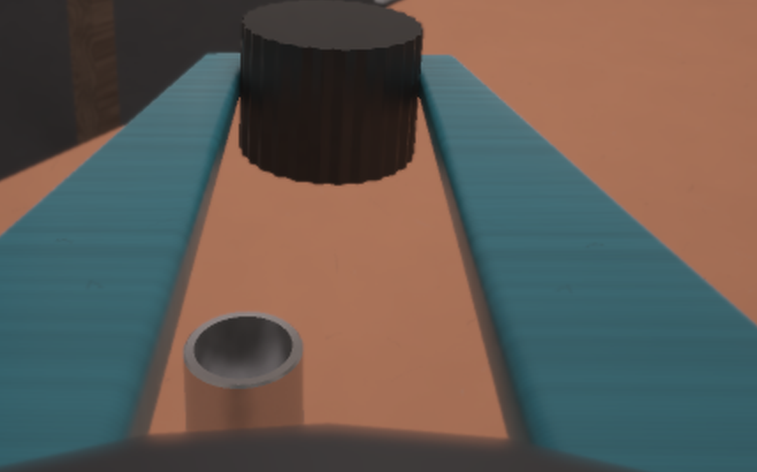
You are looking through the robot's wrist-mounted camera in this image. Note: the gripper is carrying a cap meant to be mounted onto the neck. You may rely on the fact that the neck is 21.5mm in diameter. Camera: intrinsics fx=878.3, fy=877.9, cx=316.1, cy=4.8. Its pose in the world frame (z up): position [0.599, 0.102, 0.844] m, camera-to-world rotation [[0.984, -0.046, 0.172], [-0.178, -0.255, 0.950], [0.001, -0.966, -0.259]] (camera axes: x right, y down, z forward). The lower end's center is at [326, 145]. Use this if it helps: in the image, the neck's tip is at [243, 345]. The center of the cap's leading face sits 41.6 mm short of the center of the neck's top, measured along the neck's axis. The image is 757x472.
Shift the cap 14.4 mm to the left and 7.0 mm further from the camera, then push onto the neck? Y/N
No. Swing the cap's rear end 2° to the left, pivoting on its lower end. Then make that move, and guide it straight on.
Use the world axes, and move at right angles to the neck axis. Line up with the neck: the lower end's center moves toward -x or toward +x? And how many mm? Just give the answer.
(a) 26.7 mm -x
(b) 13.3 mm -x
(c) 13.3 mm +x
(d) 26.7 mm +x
b
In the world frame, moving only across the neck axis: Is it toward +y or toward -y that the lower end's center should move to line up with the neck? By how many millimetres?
8.9 mm +y
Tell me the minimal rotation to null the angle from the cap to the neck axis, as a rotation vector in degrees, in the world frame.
[0, -2, 0]
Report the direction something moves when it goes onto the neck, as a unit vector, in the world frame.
[0.00, 0.00, -1.00]
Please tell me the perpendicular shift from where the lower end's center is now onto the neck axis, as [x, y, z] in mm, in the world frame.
[-13.3, 8.9, 0.0]
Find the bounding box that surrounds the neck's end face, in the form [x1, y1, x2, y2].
[185, 311, 300, 384]
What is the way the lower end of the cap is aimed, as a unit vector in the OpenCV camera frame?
[-0.04, 0.97, 0.25]
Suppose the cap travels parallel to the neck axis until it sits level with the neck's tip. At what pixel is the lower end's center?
[325, 369]
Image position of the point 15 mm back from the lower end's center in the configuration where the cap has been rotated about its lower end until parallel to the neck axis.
[326, 56]
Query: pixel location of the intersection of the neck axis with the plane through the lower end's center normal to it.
[238, 129]
